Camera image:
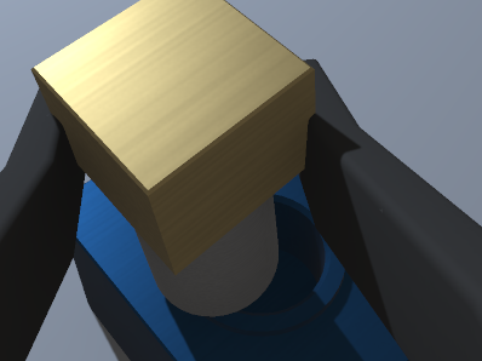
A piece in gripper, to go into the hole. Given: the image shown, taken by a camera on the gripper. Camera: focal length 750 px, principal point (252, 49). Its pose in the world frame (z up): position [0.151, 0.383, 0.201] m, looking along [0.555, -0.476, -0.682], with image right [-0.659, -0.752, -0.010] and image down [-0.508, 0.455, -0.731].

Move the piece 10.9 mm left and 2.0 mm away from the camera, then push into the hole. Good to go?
Not yet. That move goes the wrong way. Swing the piece's back end 4° right and 5° away from the camera, pivoting on its leading end. Move the piece 10.9 mm right and 2.0 mm away from the camera. Then push it straight in.

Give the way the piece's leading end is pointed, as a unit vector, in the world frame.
[0.03, -0.11, -0.99]

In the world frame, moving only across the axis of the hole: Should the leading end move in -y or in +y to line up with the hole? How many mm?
-y, 9.8 mm

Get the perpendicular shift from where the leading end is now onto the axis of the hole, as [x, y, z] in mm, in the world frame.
[-5.2, -9.8, 0.0]

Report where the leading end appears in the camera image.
(214, 253)

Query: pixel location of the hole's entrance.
(260, 250)

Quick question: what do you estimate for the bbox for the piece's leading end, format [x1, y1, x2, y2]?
[151, 197, 278, 316]

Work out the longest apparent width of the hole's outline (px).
129 px

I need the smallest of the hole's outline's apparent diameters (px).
112 px

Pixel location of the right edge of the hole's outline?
(324, 247)

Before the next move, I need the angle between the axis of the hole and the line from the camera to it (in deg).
32°

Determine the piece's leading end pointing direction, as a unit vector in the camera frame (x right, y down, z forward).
[0.07, 0.66, 0.75]

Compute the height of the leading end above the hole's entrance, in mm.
2.8 mm

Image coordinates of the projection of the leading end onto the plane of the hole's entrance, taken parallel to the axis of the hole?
(215, 260)

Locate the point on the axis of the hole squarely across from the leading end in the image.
(260, 243)

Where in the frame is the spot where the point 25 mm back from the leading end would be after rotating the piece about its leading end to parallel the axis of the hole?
(209, 188)

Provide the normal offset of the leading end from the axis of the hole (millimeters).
11.1 mm
